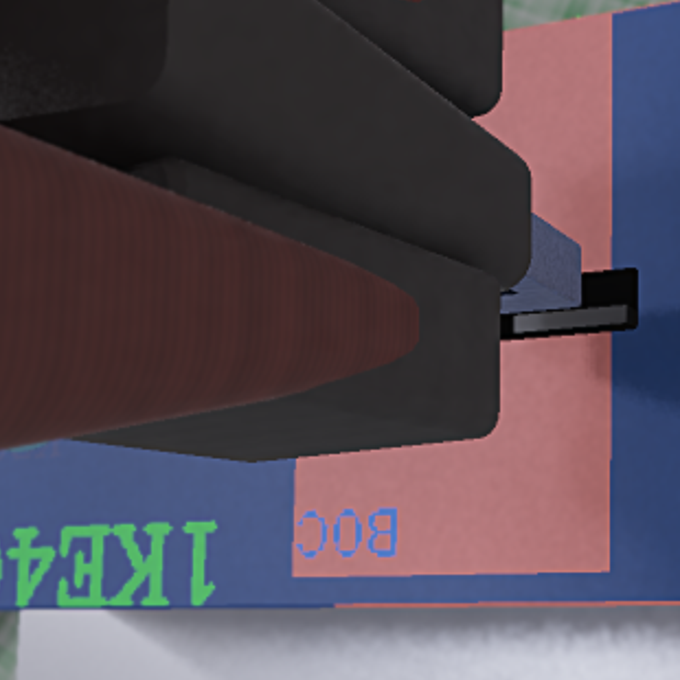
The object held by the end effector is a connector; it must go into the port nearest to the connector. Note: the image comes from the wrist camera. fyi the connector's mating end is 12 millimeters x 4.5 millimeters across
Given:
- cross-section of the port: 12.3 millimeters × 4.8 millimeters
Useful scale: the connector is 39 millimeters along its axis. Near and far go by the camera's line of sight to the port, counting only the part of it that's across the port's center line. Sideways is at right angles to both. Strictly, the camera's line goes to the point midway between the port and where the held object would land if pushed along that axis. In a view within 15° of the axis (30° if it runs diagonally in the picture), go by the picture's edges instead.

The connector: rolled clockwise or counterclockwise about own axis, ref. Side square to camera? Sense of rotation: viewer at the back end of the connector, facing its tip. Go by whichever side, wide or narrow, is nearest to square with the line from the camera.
Counterclockwise
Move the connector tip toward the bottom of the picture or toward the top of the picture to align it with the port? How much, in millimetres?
Up, 0.5 mm
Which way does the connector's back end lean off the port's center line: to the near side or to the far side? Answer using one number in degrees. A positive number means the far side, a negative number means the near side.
-3
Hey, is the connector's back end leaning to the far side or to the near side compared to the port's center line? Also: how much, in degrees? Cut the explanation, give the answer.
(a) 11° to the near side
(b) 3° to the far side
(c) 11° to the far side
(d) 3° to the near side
d
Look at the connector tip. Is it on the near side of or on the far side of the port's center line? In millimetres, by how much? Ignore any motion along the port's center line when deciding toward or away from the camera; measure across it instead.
Far side, 0.9 mm
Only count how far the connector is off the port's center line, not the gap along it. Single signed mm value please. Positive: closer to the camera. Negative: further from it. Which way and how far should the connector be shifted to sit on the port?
0.9
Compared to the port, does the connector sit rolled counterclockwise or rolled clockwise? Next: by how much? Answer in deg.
Counterclockwise, 1°
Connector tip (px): x=504, y=283
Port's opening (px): x=564, y=305
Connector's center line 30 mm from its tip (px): x=198, y=121
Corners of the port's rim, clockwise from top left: x=494, y=281, x=638, y=266, x=638, y=329, x=493, y=342
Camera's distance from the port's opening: 9.3 cm
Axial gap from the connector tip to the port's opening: 7.1 mm
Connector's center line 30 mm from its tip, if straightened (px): x=168, y=121
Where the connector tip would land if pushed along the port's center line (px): x=552, y=306
